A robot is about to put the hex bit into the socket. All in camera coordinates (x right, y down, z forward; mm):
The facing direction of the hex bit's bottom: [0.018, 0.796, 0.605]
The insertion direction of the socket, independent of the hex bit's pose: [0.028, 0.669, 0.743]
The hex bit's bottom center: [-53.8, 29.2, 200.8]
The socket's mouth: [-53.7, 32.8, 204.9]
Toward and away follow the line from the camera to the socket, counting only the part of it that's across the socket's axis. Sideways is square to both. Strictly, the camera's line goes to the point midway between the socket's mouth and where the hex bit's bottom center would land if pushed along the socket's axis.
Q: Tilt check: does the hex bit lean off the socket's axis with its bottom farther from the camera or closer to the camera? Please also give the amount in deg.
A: Closer, 9°
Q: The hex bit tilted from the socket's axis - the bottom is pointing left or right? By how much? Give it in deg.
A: Left, 5°
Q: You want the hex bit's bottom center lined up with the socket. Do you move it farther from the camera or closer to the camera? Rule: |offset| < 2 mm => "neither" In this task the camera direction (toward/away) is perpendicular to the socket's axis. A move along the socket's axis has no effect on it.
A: neither
